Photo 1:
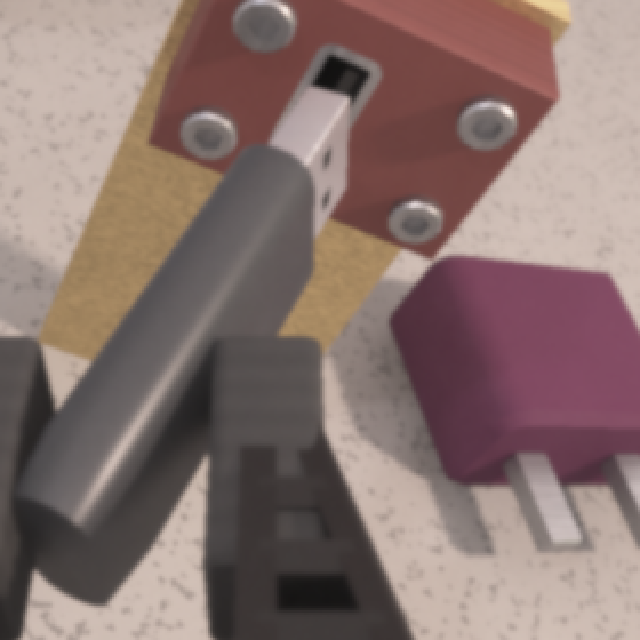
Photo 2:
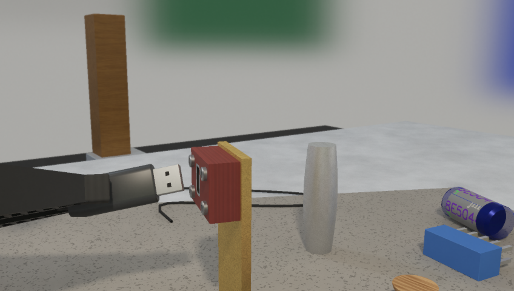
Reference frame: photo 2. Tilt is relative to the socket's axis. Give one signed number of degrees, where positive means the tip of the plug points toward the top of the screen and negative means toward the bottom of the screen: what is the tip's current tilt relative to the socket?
7.0
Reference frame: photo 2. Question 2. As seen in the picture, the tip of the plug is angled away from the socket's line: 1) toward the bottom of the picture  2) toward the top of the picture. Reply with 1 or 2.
2
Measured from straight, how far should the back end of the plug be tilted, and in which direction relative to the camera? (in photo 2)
18.8°, toward the camera
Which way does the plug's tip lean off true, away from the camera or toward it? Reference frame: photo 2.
Toward
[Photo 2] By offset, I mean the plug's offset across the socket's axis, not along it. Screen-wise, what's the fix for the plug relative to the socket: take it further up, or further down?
Take it further down on the screen.
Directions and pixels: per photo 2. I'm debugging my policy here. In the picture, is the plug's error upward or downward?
Upward
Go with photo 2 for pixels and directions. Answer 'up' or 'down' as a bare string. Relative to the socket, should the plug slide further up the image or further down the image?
down
